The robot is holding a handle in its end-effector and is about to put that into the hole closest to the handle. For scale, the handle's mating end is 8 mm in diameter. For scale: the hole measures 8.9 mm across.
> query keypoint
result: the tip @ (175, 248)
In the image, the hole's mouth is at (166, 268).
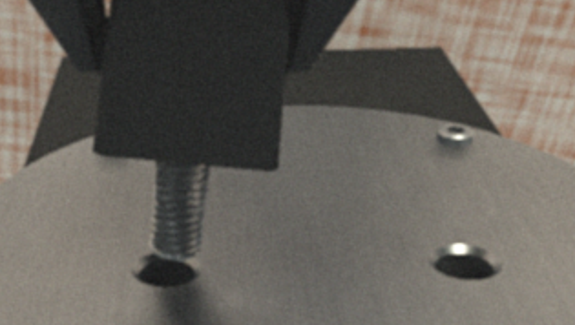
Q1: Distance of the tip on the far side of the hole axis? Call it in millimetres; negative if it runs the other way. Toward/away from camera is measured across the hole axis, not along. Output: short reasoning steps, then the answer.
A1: Tip at (175, 248), hole at (166, 268)
Gap along the axis ≈ 3.7 mm
Pushed straight in, it lands at (176, 269)
Its miss has a component of 1.3 px towards the camera
Scale that way ≈ 3.32 px/mm
Offset = 1.3 / 3.32 = 0.4 mm
Final answer: -0.4

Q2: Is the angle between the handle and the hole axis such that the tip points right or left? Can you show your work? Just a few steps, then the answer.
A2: Tip at (175, 248)
30 mm back along its center line: (194, 38)
If it were straight, that would be at (166, 37)
The difference has a component of 28.5 px right
At about 7.83 px/mm, that's 28.5 / 7.83 = 3.6 mm
Its rear end leans asin(3.6 / 30) = 7° that way, so its tip points left
Final answer: Left
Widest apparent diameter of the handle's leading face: 51 px
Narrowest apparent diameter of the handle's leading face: 25 px
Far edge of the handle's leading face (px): (174, 235)
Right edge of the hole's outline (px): (195, 267)
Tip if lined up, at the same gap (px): (165, 247)
